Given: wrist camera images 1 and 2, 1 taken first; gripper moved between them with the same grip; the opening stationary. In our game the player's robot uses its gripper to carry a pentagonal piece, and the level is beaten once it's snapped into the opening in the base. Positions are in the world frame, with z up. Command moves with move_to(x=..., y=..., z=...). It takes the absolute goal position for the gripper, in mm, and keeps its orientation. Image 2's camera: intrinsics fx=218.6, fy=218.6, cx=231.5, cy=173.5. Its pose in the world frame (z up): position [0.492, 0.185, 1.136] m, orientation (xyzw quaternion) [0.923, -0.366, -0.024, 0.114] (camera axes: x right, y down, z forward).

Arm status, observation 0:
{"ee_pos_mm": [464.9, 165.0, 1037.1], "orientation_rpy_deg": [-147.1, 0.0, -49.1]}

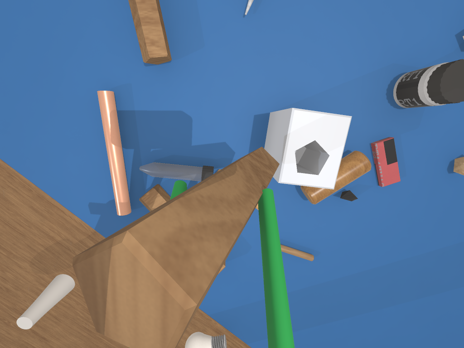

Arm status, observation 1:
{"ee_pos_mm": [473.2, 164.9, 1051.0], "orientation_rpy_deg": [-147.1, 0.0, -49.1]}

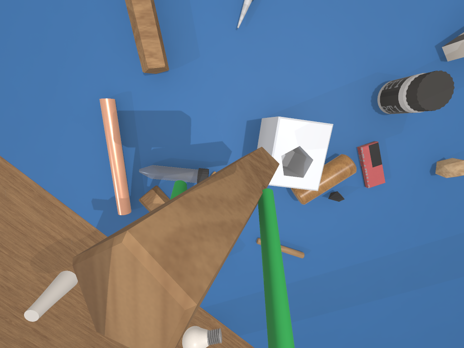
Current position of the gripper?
[473.2, 164.9, 1051.0]

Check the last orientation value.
[-147.1, 0.0, -49.1]

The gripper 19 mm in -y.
move_to(x=473.2, y=145.9, z=1051.0)

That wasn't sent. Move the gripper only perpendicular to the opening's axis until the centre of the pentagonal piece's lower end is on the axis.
move_to(x=496.5, y=138.5, z=1051.0)
